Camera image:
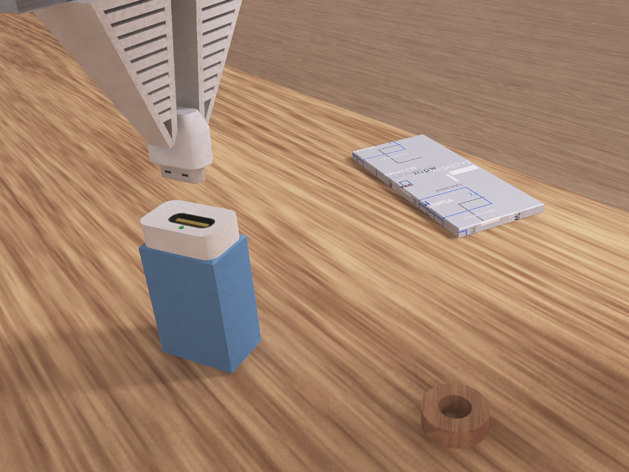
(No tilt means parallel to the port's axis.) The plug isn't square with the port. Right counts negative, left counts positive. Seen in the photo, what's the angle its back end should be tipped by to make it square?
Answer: 3°

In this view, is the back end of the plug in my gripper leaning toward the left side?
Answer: No

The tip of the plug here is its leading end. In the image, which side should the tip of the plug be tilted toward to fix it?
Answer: Right

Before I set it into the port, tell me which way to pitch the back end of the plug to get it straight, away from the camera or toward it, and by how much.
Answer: Toward the camera by 4°

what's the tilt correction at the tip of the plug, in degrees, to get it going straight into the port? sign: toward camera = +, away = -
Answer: -4°

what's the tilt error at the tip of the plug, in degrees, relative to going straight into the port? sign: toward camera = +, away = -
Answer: +4°

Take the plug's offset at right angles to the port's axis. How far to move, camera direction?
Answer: 5 mm away from the camera.
